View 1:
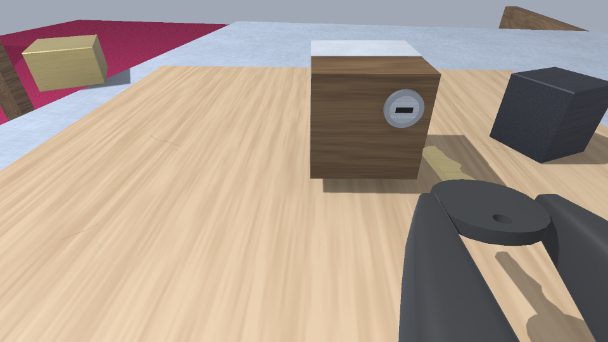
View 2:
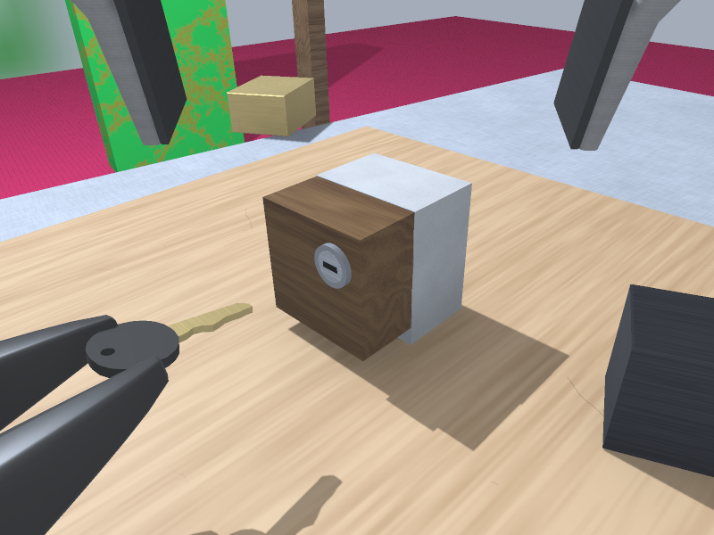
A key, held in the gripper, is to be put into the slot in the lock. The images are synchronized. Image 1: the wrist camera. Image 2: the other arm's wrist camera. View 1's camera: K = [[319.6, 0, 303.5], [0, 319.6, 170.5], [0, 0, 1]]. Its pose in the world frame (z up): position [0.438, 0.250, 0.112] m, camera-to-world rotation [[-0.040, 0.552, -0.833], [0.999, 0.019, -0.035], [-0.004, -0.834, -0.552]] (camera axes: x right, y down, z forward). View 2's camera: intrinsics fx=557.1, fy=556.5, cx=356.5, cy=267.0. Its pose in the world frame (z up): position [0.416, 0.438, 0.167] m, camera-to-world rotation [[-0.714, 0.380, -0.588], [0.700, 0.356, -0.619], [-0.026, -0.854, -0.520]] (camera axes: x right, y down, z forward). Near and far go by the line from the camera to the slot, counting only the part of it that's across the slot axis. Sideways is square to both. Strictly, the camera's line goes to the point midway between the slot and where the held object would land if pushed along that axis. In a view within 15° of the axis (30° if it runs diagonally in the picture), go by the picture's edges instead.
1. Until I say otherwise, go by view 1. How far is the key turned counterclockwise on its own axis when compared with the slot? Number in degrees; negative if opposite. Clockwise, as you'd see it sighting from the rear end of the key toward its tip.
0
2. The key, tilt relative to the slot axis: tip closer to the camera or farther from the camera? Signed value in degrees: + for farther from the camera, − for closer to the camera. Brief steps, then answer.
Tip at x=431, y=149
50 mm back along its center line: x=499, y=224
If it were straight, that would be at x=494, y=250
The difference has a component of 19.7 px closer to the camera
At about 2.84 px/mm, that's 19.7 / 2.84 = 6.9 mm
Its rear end leans asin(6.9 / 50) = 8° that way, so its tip points farther from the camera
Final answer: 8
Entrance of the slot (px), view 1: x=404, y=110
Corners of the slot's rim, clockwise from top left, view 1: x=396, y=107, x=413, y=107, x=412, y=112, x=395, y=112
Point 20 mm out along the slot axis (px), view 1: x=415, y=128
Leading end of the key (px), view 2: x=250, y=308
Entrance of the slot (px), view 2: x=330, y=267
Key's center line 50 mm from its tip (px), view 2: x=109, y=356
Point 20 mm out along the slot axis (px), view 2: x=291, y=287
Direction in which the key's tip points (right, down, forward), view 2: [0.71, -0.24, 0.66]
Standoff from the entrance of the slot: 39.1 mm
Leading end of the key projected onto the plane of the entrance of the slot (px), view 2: x=330, y=265
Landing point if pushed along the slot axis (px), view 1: x=405, y=108
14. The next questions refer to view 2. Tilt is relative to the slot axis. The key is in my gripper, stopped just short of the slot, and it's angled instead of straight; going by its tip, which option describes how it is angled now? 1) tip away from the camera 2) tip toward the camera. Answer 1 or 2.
1
